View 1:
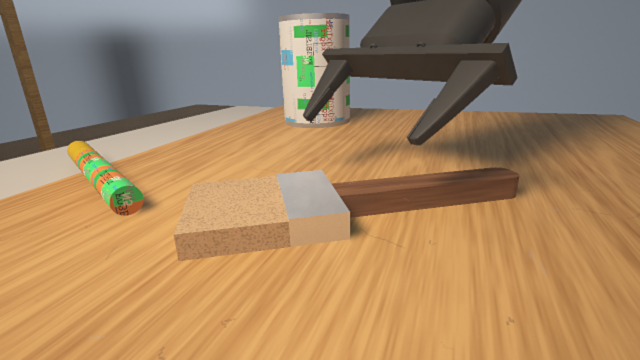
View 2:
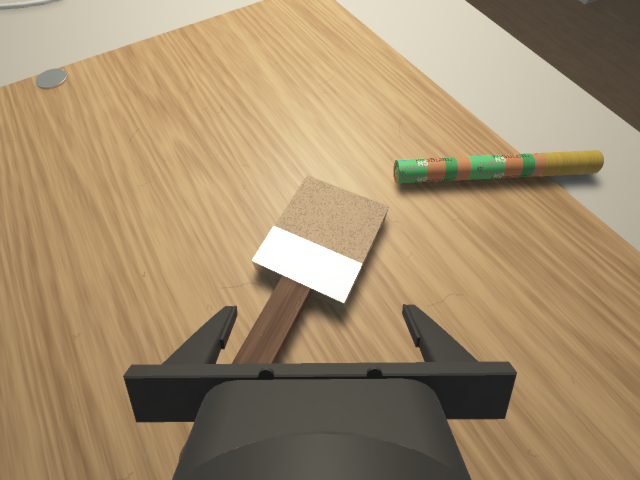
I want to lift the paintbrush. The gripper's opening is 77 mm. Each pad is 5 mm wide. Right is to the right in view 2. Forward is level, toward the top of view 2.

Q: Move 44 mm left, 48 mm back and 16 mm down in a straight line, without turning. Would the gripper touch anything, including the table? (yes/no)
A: no
